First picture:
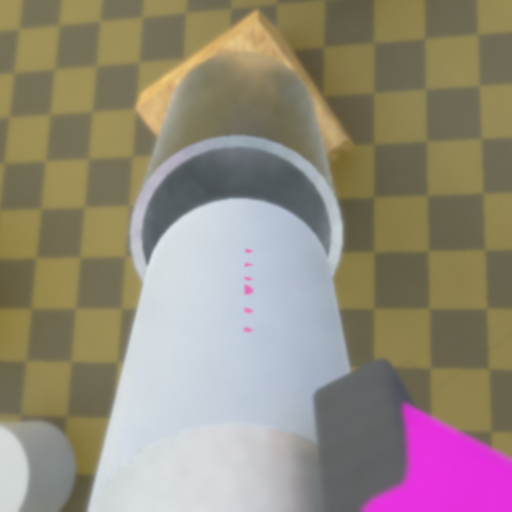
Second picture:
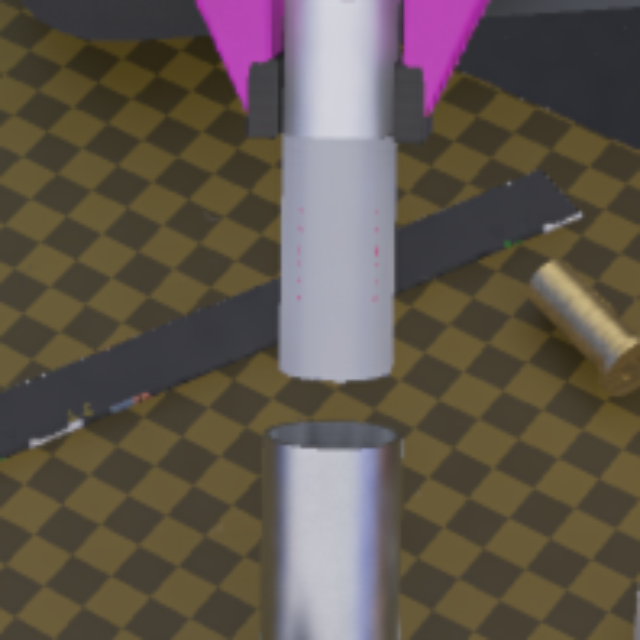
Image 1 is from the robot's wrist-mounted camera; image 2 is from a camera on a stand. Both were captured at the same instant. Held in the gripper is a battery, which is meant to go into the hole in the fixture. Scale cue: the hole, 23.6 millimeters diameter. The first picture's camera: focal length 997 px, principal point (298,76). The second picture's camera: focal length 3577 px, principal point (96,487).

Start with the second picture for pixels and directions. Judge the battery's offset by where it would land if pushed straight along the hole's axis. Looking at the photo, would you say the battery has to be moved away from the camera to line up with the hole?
No
